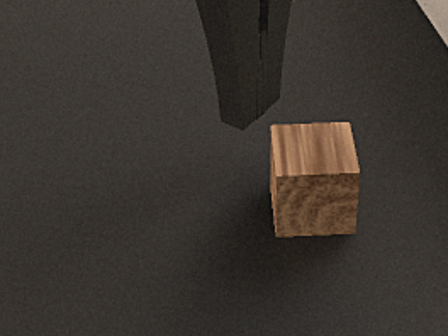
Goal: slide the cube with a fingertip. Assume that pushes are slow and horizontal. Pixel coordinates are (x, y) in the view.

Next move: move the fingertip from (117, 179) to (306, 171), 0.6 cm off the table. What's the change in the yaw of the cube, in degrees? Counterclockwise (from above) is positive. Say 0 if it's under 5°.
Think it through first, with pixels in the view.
In the view, it goes mostly right.
The center of mass is at (312, 179). Projected to the push's height, it's at (312, 191).
The push's line passes above the center of mass.
Pushing right, above the center of mass, turns it clockwise.
Answer: -39
